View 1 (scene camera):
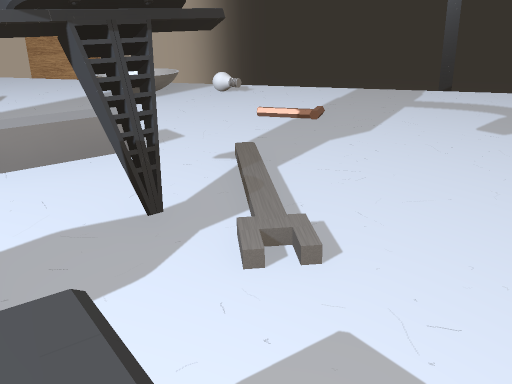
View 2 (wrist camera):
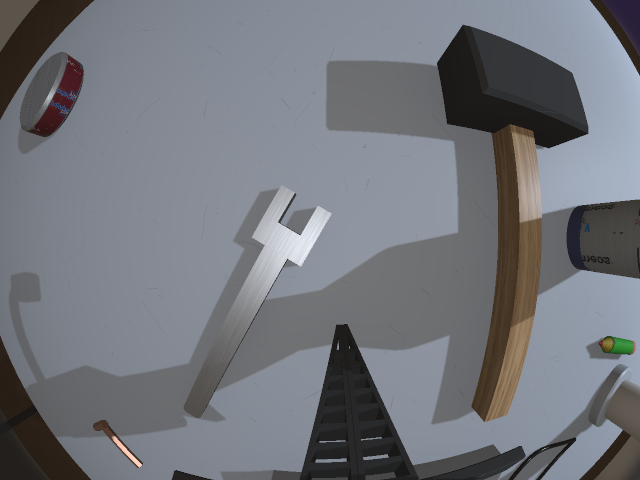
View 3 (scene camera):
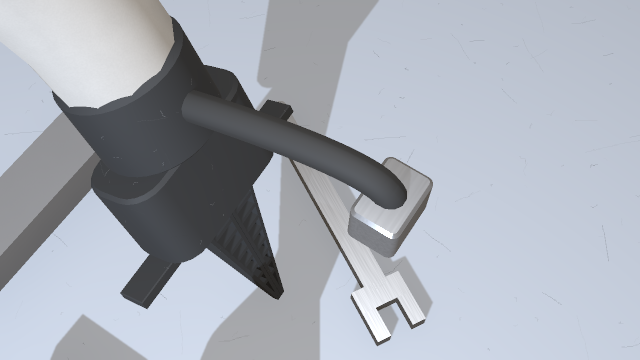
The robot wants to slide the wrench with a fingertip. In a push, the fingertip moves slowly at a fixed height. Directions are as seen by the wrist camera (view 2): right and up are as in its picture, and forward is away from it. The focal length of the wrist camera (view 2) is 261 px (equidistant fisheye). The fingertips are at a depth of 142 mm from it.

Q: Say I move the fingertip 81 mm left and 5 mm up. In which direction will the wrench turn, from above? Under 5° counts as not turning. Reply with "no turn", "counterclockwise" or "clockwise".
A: no turn

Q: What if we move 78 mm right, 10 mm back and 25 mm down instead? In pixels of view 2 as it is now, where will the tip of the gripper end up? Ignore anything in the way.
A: [465, 359]
